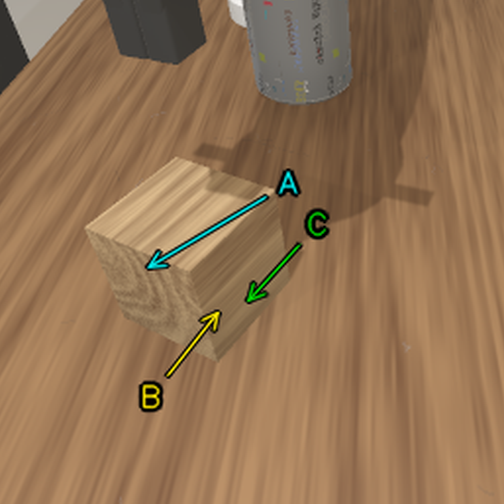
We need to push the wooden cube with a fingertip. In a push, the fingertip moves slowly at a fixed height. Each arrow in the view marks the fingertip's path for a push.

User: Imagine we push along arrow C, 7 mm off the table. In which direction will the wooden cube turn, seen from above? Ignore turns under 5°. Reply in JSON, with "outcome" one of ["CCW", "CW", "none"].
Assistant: {"outcome": "CW"}
